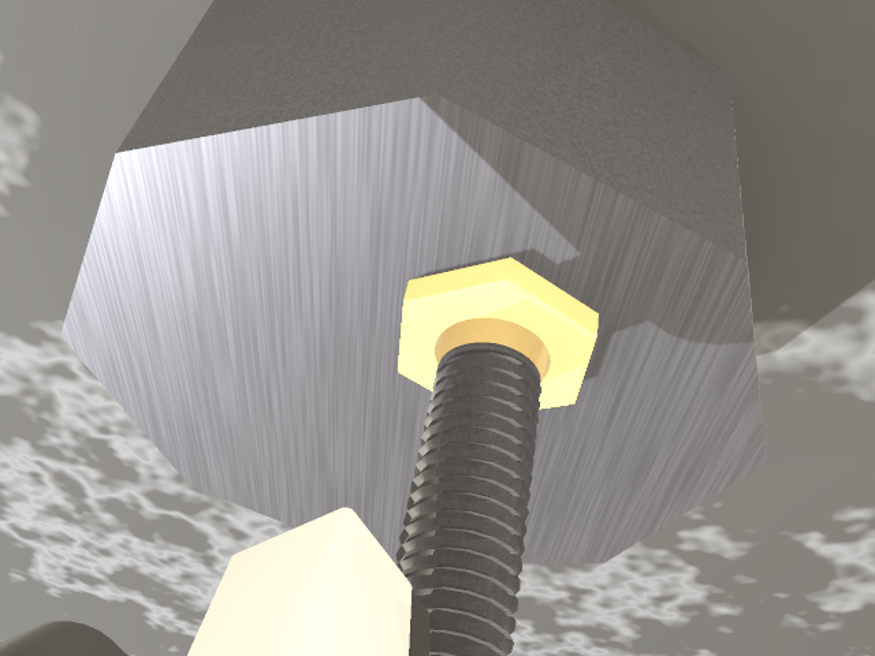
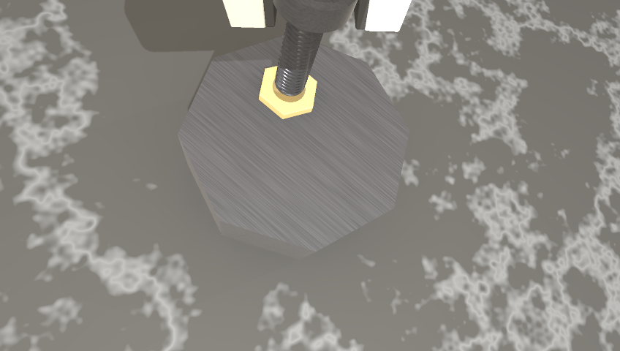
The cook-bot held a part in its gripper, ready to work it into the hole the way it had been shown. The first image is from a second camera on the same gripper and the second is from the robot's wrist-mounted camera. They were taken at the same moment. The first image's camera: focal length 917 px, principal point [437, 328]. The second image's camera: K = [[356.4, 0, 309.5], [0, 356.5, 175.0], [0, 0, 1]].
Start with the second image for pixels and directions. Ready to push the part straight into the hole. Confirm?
Yes. It's lined up and straight, so push it straight in.
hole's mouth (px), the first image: [492, 357]
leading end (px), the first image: [489, 375]
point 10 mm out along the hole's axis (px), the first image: [478, 444]
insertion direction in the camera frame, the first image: [0.16, -0.73, 0.66]
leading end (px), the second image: [289, 83]
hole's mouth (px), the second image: [289, 87]
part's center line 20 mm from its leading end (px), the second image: [300, 42]
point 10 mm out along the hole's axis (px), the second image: [294, 69]
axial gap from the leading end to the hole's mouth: 2.3 mm
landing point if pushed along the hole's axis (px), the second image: [288, 87]
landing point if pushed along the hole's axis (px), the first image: [492, 356]
